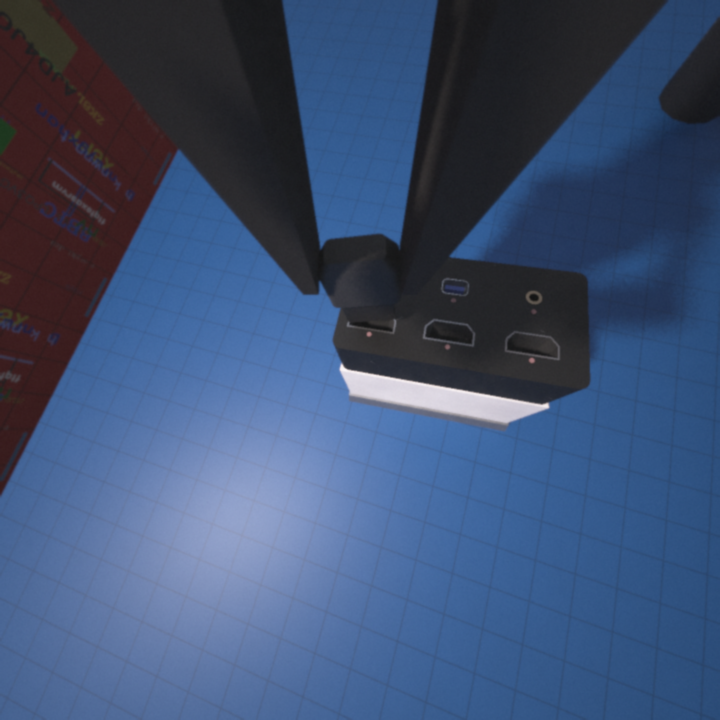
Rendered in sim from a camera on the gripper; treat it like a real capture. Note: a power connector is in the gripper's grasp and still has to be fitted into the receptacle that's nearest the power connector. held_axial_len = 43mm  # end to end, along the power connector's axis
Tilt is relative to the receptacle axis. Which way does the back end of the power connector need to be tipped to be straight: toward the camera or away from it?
The back end needs to be tipped away from the camera.
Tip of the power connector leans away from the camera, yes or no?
Yes
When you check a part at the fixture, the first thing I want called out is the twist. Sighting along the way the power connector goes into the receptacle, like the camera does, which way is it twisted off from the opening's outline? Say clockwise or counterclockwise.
counterclockwise
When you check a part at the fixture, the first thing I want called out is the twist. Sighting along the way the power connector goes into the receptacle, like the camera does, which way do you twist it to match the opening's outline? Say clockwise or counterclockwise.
clockwise
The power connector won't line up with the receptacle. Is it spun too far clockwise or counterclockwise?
It's spun 11.9° too far counterclockwise.
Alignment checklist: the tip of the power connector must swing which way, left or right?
left
